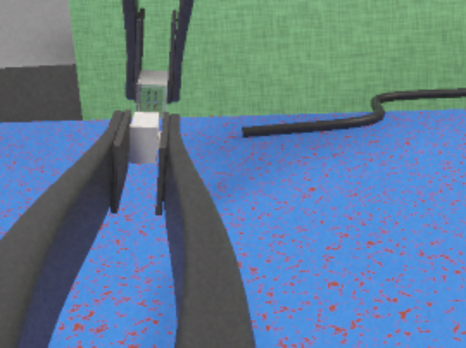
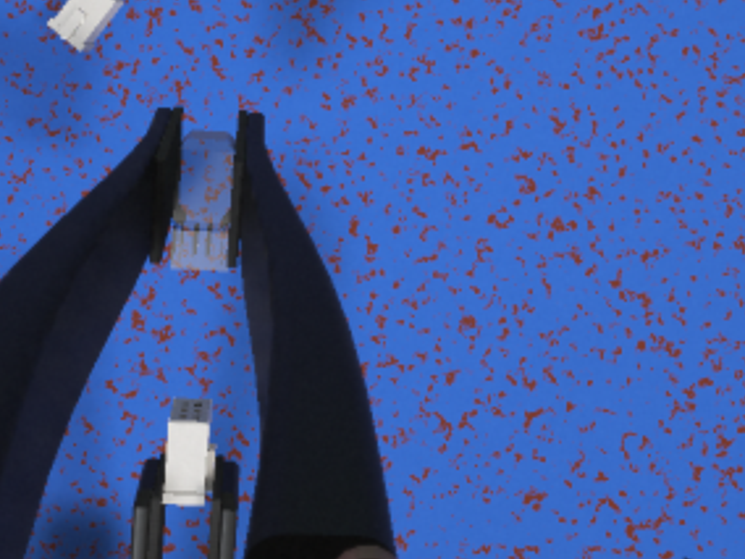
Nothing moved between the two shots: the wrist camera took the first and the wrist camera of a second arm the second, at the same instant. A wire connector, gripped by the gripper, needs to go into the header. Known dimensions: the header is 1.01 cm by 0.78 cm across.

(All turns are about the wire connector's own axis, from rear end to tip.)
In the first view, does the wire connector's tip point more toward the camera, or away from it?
away
